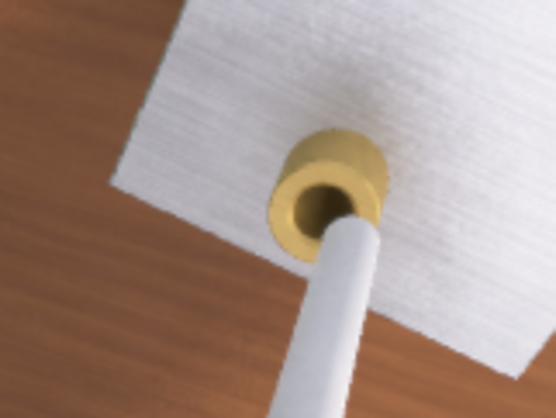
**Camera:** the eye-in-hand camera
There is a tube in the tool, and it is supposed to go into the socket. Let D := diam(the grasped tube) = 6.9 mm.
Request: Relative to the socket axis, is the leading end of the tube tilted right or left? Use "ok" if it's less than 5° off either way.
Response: ok

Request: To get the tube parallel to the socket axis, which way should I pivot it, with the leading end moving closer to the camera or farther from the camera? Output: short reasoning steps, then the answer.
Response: If it were straight, the tube would be seen about 26° from end-on
It's seen about 22° from end-on
Its rear end leans 26 - 22 = 4° closer to the camera, so its leading end points farther from the camera
Answer: closer

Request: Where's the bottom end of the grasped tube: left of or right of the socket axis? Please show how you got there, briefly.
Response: Leading end at [350, 242], socket at [322, 215]
Gap along the axis ≈ 12.1 mm
Pushed straight in, it lands at [362, 203]
Its miss has a component of 34.5 px right
Scale that way ≈ 7.7 px/mm
Offset = 34.5 / 7.7 = 4.5 mm
Answer: right

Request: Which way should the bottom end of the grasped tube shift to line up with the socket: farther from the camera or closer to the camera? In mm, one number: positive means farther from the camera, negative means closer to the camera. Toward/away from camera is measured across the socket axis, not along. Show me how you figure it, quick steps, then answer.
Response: Leading end at [350, 242], socket at [322, 215]
Gap along the axis ≈ 12.1 mm
Pushed straight in, it lands at [362, 203]
Its miss has a component of 21.9 px closer to the camera
Scale that way ≈ 7.21 px/mm
Offset = 21.9 / 7.21 = 3.0 mm
Answer: 3.0

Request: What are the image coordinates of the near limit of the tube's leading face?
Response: [359, 217]

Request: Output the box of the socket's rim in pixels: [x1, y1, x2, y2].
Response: [292, 187, 352, 243]

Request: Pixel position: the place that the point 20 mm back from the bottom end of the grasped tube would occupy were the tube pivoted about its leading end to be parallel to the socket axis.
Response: [328, 319]
